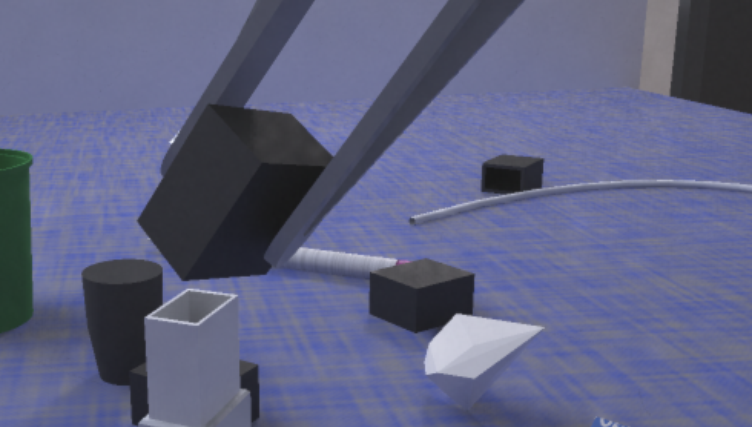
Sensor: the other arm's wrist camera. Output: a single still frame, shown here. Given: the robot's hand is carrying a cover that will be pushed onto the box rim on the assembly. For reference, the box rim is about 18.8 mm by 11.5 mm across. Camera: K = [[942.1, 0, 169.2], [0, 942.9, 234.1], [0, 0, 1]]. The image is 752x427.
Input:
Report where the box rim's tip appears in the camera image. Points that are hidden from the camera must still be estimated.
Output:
(192, 306)
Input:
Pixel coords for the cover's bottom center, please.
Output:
(202, 249)
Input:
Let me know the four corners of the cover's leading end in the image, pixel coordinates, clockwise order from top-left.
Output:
(136, 222), (219, 221), (265, 275), (182, 282)
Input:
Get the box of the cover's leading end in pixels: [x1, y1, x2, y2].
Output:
[136, 221, 265, 282]
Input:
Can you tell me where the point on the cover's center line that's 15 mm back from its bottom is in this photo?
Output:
(241, 190)
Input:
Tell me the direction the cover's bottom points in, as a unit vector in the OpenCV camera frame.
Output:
[-0.47, 0.74, 0.49]
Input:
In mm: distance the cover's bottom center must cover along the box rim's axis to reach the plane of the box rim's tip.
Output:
13 mm
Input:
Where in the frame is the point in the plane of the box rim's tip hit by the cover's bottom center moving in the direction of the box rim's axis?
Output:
(204, 311)
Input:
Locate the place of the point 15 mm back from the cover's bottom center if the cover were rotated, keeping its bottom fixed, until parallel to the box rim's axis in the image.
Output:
(199, 173)
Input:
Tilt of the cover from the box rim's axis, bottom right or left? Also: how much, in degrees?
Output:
Left, 30°
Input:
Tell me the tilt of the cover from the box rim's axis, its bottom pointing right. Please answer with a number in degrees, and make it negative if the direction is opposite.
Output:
-30
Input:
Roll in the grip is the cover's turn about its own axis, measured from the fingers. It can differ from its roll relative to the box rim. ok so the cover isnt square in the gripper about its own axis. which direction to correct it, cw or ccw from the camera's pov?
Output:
ccw
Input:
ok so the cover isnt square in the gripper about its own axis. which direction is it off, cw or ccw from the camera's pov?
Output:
cw
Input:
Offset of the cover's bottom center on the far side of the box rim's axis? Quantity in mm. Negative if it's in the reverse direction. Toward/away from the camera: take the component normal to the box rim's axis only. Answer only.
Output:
-3
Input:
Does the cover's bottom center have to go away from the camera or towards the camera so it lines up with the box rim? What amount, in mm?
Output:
Away, 3 mm
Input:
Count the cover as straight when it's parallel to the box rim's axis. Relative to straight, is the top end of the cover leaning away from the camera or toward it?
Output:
It leans 18 degrees toward the camera.
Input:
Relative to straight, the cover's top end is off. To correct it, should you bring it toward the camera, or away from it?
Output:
away
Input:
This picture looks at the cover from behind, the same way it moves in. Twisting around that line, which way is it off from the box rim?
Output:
Clockwise.
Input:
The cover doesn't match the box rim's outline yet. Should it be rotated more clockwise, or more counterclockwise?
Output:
It should be rotated more counterclockwise.
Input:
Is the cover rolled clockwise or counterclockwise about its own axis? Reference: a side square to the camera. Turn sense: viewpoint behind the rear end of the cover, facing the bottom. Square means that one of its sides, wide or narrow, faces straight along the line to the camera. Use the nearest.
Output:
Clockwise
